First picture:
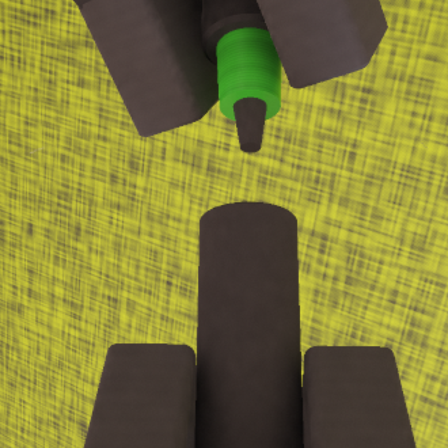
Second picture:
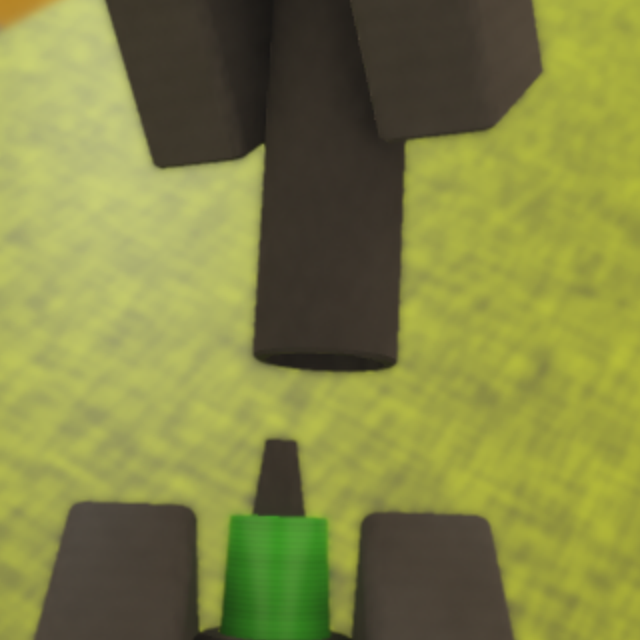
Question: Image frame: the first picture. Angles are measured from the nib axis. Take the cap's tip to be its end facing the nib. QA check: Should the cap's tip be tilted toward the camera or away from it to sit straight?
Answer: The tip should be tilted 2° away from the camera.
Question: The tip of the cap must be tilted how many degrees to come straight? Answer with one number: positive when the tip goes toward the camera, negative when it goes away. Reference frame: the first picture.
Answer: -2°
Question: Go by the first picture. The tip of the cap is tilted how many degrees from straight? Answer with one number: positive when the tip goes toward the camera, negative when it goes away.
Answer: +2°
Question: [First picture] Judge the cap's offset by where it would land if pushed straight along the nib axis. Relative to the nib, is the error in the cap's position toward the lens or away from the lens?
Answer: Away from the lens
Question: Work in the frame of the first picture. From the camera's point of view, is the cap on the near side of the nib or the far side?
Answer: The far side.
